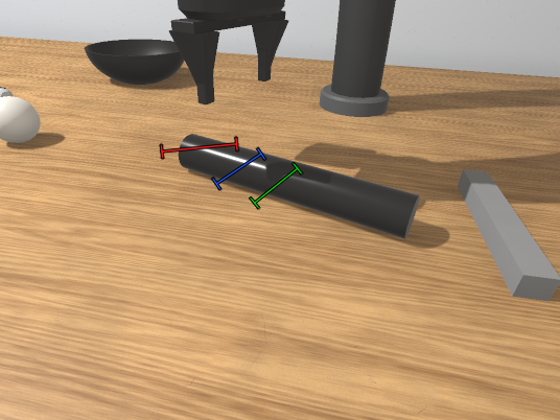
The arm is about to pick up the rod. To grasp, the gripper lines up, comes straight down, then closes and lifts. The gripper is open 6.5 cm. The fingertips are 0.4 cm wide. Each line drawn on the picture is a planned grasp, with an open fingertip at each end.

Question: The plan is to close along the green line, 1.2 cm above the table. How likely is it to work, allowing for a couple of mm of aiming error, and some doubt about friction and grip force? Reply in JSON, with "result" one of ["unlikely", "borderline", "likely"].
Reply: {"result": "likely"}
